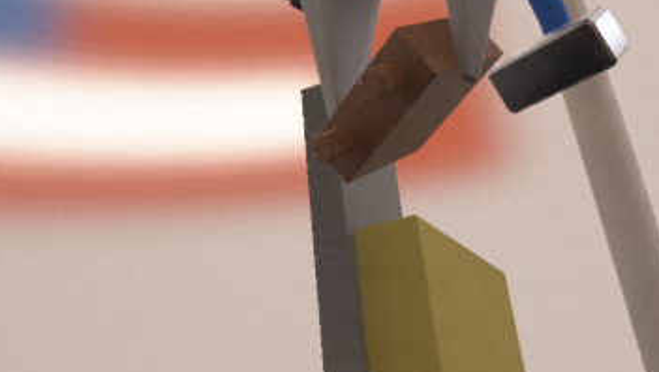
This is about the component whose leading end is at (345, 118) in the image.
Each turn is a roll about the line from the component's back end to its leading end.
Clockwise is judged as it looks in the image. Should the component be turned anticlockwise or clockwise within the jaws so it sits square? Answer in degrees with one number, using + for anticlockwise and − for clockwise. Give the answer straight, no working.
-18
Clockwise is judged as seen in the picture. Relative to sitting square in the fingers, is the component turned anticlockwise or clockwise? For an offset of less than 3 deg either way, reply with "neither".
anticlockwise
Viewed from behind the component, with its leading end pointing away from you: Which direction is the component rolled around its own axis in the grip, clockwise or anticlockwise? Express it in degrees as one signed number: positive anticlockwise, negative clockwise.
-18
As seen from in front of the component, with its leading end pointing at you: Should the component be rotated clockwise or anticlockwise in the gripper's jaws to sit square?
clockwise
